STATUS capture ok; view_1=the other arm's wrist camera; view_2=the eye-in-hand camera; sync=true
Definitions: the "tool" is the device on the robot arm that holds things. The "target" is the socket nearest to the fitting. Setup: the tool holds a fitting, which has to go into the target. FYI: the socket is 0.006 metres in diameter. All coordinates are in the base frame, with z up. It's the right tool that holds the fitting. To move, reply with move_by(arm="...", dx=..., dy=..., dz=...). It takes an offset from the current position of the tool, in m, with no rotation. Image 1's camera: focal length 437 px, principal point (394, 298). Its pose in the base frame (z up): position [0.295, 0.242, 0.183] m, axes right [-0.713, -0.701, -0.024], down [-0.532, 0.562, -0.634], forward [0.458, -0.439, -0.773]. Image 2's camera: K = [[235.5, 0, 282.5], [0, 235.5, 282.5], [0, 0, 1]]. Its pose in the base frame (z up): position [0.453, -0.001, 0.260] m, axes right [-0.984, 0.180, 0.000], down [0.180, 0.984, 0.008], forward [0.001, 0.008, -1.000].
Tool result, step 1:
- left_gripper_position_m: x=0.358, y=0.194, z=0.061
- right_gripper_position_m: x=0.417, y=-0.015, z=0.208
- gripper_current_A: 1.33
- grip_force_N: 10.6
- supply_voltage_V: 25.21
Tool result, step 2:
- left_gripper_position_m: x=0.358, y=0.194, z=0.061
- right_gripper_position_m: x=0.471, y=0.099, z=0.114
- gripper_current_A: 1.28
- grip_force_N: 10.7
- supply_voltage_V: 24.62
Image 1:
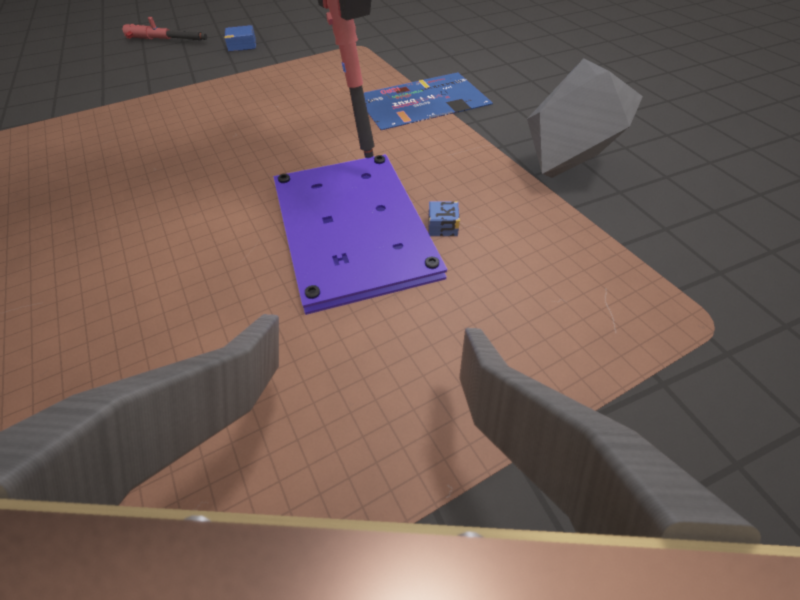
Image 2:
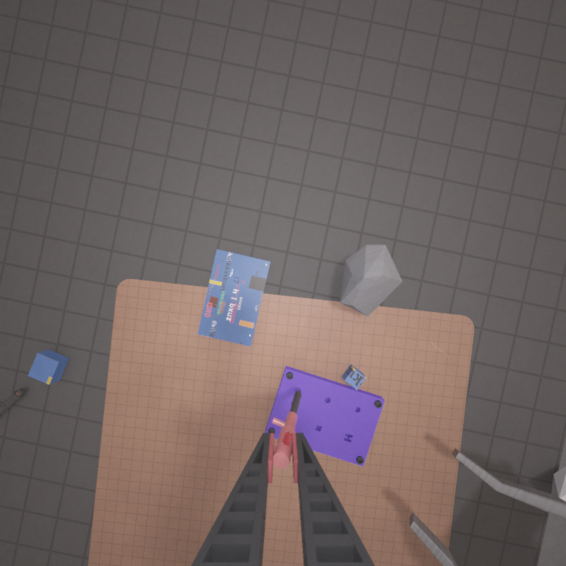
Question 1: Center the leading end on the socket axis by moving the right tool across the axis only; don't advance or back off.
move_by(arm="right", dx=0.000, dy=0.003, dz=0.000)
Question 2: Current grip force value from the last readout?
10.7 N
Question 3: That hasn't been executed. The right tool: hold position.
move_by(arm="right", dx=0.000, dy=0.000, dz=0.000)
